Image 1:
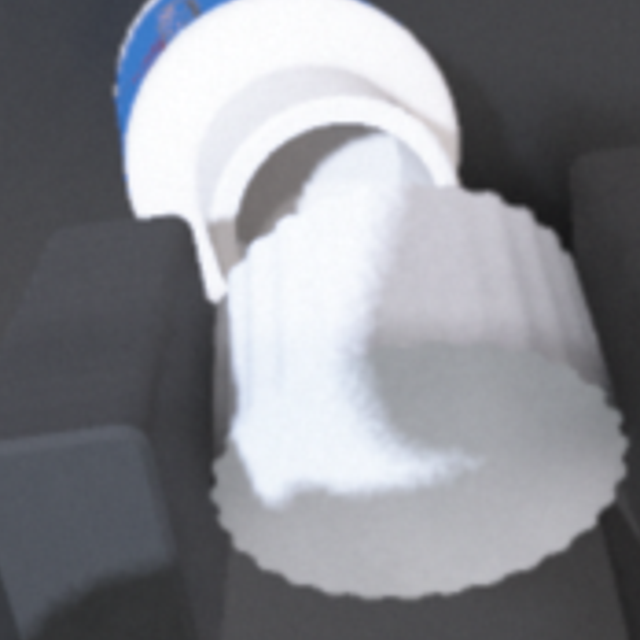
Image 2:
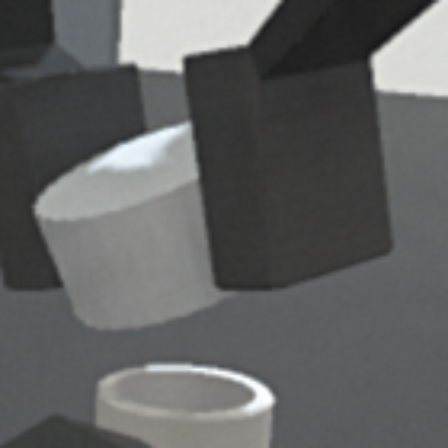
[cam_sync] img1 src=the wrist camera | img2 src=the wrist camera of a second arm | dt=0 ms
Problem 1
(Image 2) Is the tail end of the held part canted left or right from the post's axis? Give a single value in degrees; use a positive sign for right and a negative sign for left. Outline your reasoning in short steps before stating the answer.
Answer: Leading end at [181, 274]
10 mm back along its center line: [154, 202]
If it were straight, that would be at [186, 195]
The difference has a component of 31.6 px left
At about 8.12 px/mm, that's 31.6 / 8.12 = 3.9 mm
Its tail end leans asin(3.9 / 10) = 23° that way, so its leading end points right
=> -23
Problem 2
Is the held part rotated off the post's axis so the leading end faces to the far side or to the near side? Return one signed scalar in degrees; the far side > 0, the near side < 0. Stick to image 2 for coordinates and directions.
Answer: 8
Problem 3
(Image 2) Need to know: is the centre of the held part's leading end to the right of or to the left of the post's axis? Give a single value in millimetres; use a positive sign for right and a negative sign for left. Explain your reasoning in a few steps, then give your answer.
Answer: Leading end at [181, 274], post at [185, 390]
Gap along the axis ≈ 15.8 mm
Pushed straight on, it lands at [173, 395]
Its miss has a component of 10.7 px left
Scale that way ≈ 7.7 px/mm
Offset = 10.7 / 7.7 = 1.4 mm
=> -1.4
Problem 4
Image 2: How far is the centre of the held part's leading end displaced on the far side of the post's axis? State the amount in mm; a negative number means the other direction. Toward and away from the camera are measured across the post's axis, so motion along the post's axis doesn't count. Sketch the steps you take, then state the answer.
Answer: Image 2: leading end at [181, 274], post at [185, 390]
Image 1: leading end at [399, 322], post at [340, 224]
Let g be the gap along the axis, d the offset away from image 2's camera, and s the offset to the right in image 2
s ≈ -1.4 mm
In image 2 it looks 14.4 mm out along the axis: 0.96 g + 0.29 d = 14.4
In image 1 it looks 8.8 mm out along the axis: 0.39 g - 0.86 d - 0.33 s = 8.8
Solving: g = 15.8 mm, d = -2.5 mm
=> -2.5
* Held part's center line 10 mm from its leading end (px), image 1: [414, 427]
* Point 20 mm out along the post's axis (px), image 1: [398, 312]
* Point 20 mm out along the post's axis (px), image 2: [195, 238]
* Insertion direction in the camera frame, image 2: [-0.05, 0.94, 0.34]
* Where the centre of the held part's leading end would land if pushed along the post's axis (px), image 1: [353, 251]
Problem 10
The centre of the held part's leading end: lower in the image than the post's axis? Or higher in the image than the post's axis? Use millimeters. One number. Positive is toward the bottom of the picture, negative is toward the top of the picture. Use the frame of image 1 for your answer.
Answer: 2.7
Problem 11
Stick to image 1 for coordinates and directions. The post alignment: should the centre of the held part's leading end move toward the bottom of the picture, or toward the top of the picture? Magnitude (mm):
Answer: 2.7 mm up
